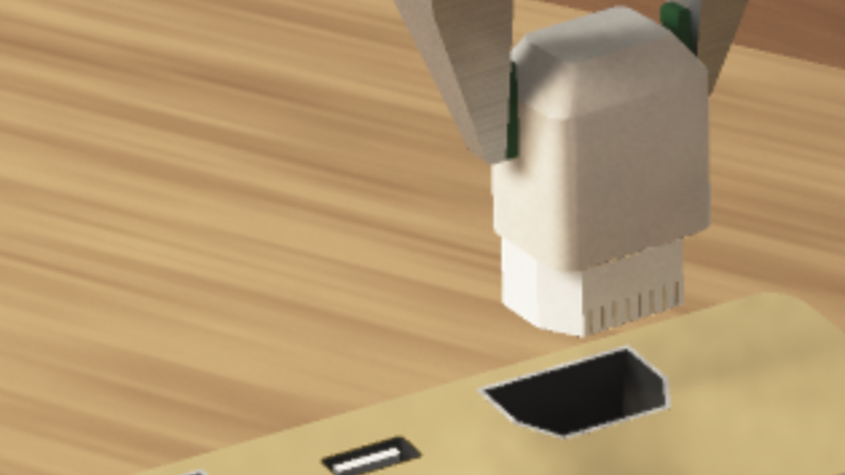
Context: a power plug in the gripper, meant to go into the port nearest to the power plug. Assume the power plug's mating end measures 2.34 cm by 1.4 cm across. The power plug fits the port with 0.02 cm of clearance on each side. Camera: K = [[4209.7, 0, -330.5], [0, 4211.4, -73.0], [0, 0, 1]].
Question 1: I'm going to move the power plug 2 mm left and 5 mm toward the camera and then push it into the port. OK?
Not yet. Swing the power plug's back end 5° right and 3° toward the camera, pivoting on its lower end. Then make that move, and guide it straight in.
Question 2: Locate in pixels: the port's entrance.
[584, 395]
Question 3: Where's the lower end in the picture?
[604, 302]
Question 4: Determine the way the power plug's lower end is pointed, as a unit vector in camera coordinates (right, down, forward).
[0.11, 0.92, 0.38]
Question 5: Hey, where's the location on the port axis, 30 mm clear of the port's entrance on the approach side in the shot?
[597, 208]
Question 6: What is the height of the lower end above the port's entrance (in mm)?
12 mm
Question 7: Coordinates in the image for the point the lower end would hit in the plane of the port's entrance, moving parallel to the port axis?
[598, 375]
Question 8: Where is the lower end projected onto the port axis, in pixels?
[589, 321]
